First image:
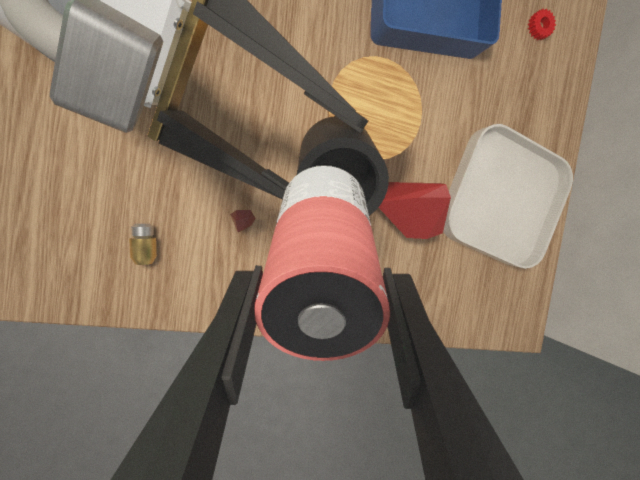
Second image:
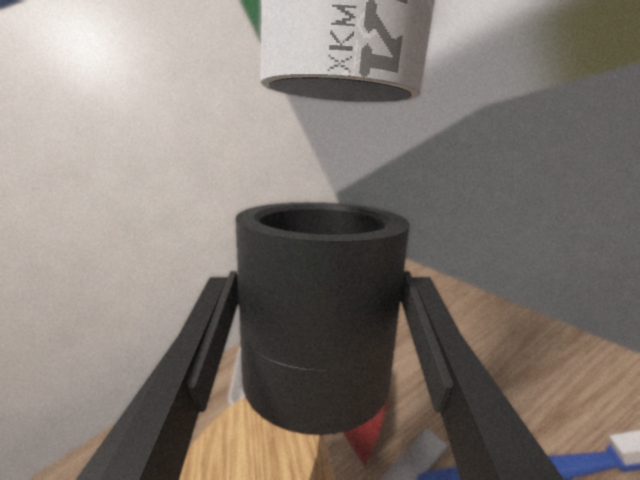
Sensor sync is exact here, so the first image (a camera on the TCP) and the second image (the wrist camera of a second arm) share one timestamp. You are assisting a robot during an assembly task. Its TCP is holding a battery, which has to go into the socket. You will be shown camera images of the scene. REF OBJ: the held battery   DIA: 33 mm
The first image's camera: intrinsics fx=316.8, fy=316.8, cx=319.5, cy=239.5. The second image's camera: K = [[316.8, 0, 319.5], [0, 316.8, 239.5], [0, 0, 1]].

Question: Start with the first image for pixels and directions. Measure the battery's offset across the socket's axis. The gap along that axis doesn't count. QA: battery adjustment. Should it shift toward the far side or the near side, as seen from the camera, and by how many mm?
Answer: Far side, 4.3 mm
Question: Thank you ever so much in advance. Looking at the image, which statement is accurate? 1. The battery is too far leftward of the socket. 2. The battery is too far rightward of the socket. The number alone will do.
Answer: 1
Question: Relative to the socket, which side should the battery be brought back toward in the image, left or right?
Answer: Right
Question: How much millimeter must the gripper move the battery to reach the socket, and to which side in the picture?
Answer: 9.1 mm to the right
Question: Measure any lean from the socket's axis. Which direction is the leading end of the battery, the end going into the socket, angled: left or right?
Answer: right
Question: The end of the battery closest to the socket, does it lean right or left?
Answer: It leans right.
